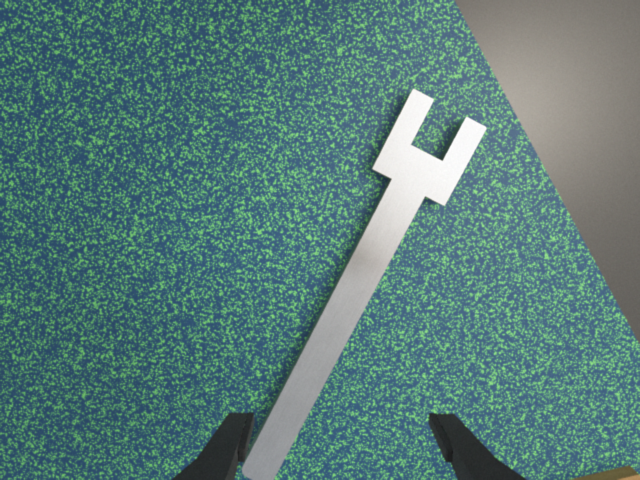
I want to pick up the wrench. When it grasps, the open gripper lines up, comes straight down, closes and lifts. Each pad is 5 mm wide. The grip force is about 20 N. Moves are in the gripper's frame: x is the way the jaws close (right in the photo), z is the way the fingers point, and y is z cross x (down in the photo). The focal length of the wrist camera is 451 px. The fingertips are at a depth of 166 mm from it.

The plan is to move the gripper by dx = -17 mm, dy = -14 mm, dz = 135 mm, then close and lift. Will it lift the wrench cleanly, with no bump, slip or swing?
No

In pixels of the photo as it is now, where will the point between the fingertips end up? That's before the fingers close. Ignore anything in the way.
[304, 287]

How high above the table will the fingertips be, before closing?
5 mm

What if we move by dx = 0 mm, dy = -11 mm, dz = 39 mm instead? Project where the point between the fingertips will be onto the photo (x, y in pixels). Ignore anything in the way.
[337, 348]

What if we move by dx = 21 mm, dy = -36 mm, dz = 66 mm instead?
[377, 280]
